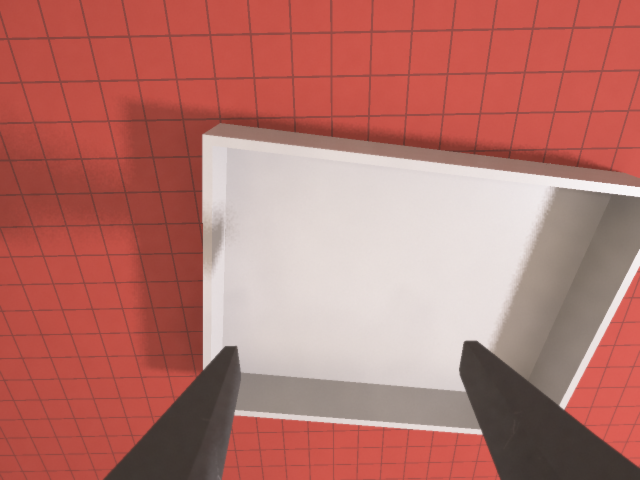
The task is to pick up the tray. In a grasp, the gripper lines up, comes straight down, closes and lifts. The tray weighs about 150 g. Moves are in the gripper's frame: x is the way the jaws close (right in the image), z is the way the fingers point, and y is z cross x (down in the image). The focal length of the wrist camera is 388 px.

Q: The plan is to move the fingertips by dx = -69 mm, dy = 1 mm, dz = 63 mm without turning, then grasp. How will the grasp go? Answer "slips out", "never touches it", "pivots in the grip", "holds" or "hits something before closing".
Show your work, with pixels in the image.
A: Open fingertips: (123, 277) and (279, 274)
Their height above the table: 18 mm
Way in: clear.
The fingers overlap it by 14 mm from their tips.
Width at the pads: 6 mm
Once gripped, the pads press on it head-on.
Weight: about 150 g
Center of mass: (400, 292), 98 mm horizontally from the middle of where it's gripped
The pads can hold that.
Answer: holds

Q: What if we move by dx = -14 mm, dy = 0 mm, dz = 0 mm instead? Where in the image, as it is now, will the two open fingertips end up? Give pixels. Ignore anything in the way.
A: (199, 361) and (421, 356)

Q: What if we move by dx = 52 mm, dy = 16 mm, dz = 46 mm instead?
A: (369, 315) and (533, 312)

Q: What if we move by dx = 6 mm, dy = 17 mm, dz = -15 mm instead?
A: (255, 432) and (488, 427)
